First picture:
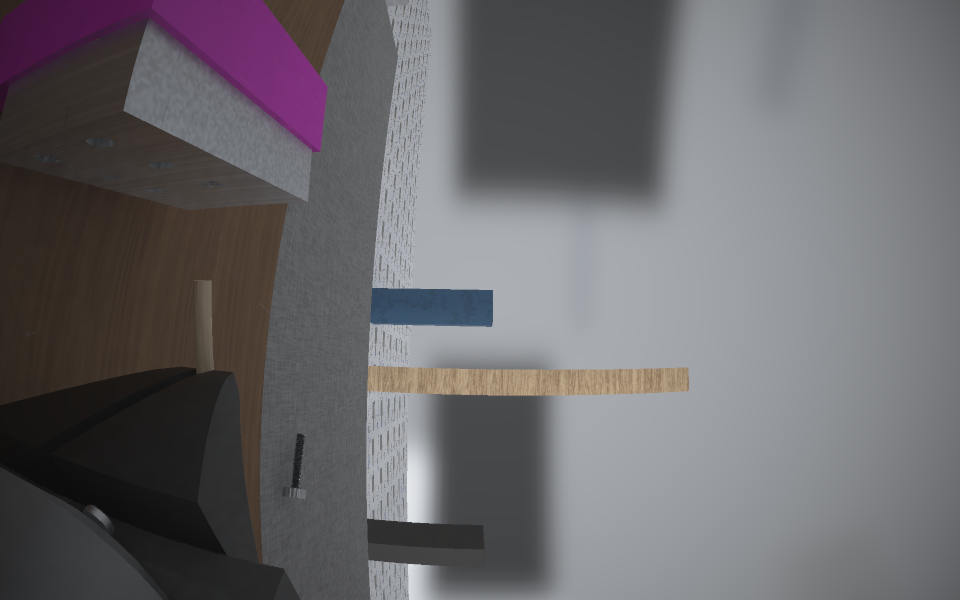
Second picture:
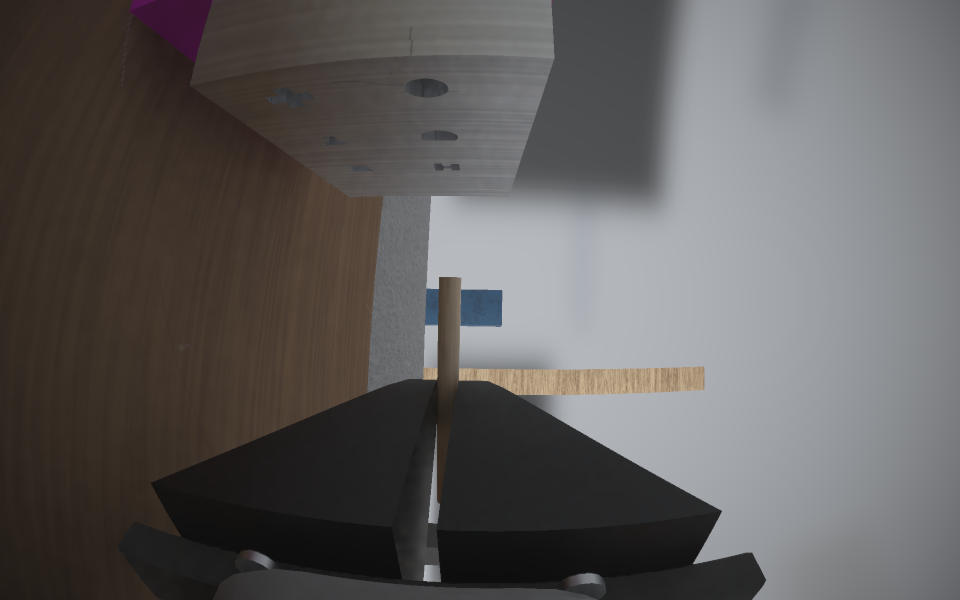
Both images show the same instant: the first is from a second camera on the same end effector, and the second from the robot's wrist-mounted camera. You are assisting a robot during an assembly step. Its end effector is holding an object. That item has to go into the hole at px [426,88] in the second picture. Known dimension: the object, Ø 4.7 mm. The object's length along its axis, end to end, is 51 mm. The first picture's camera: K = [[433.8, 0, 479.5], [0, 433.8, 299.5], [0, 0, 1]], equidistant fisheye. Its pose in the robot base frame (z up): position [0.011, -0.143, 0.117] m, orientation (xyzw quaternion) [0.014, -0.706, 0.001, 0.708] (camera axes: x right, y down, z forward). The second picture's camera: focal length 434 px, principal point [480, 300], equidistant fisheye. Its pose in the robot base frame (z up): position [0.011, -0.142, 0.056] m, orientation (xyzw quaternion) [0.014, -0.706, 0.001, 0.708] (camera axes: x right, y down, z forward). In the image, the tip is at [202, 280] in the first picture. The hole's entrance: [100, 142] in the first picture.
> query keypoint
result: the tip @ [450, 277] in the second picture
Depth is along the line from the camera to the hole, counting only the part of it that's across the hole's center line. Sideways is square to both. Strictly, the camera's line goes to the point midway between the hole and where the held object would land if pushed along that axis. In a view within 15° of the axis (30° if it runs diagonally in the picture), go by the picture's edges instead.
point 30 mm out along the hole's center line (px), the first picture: [87, 310]
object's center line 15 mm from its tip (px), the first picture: [203, 342]
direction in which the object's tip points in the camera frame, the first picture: [0.03, -1.00, -0.04]
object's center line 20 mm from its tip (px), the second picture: [448, 371]
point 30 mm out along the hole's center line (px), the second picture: [418, 314]
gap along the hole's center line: 24 mm
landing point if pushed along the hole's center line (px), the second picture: [453, 163]
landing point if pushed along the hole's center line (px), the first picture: [208, 181]

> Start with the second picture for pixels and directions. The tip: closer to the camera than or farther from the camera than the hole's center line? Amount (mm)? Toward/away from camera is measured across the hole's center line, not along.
36 mm farther

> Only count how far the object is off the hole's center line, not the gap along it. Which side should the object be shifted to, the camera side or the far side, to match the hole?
The camera side, 36 mm.

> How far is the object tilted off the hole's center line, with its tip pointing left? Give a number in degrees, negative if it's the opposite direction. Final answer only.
0

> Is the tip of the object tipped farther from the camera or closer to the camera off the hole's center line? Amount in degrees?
1° closer
